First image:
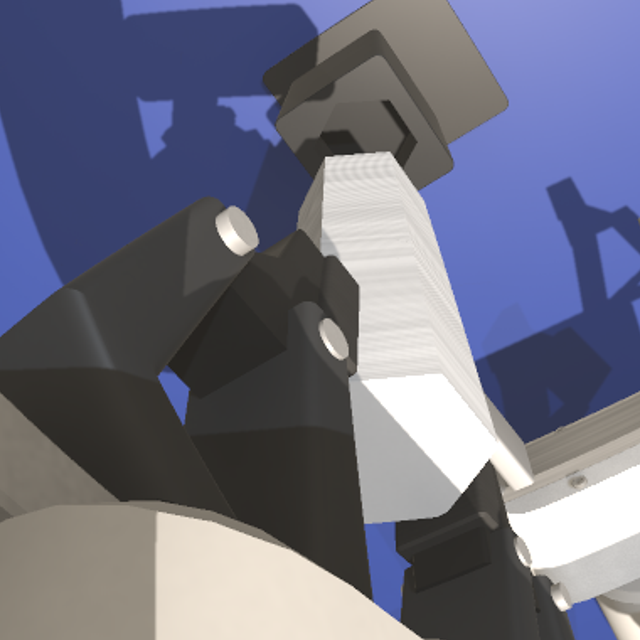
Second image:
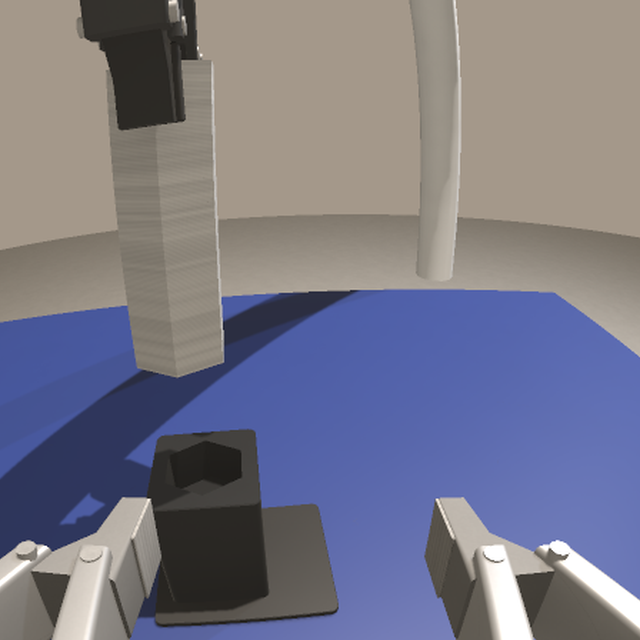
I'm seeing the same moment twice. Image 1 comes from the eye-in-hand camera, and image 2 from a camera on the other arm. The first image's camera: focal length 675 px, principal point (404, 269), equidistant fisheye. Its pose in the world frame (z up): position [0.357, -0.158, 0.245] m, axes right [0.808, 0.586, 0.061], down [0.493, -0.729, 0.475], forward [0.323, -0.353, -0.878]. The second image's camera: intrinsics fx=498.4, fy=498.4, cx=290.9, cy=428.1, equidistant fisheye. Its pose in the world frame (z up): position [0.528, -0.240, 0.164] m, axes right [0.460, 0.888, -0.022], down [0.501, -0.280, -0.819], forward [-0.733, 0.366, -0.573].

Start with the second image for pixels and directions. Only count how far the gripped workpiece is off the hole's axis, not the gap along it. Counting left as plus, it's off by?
2 mm
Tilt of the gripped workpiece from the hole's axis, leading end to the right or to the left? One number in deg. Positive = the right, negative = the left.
-1.6
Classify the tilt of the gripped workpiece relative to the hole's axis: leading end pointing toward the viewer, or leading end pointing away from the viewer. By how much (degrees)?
Away, 0.8°
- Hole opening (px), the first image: (365, 145)
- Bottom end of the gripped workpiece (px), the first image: (361, 205)
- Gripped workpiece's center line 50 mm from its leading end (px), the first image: (372, 318)
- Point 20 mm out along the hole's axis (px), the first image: (366, 167)
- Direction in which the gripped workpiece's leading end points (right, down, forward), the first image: [-0.09, -0.47, 0.88]
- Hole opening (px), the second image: (203, 466)
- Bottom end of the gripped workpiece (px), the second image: (181, 353)
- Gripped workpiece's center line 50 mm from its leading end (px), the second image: (167, 189)
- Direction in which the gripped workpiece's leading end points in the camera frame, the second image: [-0.01, 0.82, 0.58]
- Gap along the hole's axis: 44 mm
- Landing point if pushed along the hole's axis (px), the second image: (199, 466)
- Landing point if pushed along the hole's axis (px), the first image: (361, 147)
